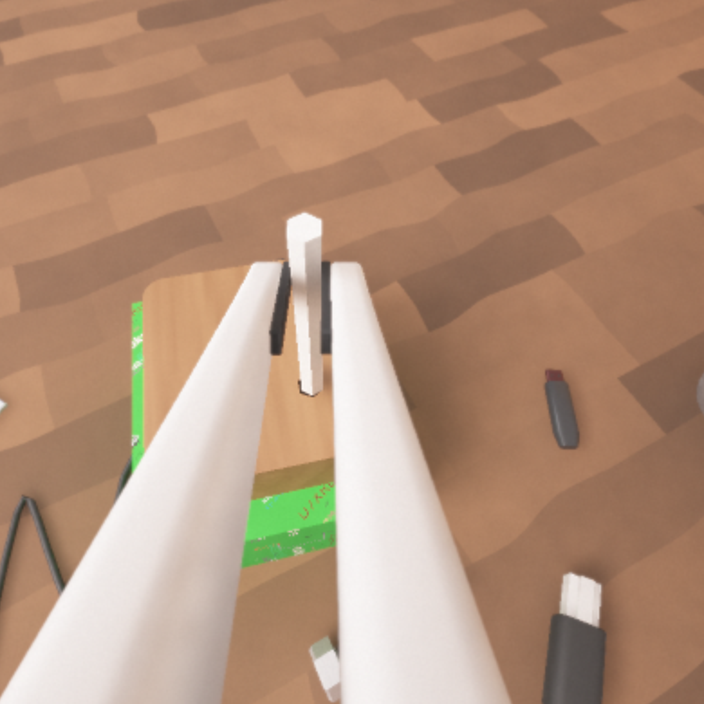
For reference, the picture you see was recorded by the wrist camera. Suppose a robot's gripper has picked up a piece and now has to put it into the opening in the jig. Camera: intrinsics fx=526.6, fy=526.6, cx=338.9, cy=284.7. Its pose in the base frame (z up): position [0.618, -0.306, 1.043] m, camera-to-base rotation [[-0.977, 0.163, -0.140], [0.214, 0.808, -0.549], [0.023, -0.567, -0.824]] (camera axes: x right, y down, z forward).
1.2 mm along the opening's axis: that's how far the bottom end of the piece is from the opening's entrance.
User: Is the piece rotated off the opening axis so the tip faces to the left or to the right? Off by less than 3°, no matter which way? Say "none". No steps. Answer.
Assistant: none

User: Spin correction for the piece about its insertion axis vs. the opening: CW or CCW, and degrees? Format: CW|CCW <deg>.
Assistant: CCW 11

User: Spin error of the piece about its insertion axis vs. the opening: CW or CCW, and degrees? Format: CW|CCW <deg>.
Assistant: CW 11

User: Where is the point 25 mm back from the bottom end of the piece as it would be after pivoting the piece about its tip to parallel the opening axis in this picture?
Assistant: (310, 346)

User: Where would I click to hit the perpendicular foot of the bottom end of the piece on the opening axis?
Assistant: (310, 383)

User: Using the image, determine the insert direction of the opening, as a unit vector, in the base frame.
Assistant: [0.00, 0.00, -1.00]

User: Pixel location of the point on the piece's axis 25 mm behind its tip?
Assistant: (310, 347)

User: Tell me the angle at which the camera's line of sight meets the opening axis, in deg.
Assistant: 24

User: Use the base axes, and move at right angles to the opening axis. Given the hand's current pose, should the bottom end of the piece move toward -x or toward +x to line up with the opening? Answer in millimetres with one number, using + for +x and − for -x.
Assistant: 0.5

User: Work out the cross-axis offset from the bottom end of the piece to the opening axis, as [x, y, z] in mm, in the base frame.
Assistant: [0.5, -0.5, 0.0]

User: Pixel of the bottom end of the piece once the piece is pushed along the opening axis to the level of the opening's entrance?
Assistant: (312, 385)

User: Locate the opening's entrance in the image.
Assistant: (310, 384)

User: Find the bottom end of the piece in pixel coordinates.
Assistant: (312, 384)

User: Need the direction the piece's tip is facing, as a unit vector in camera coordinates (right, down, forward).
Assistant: [-0.02, 0.56, 0.83]

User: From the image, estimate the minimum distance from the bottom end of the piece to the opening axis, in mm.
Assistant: 0.7
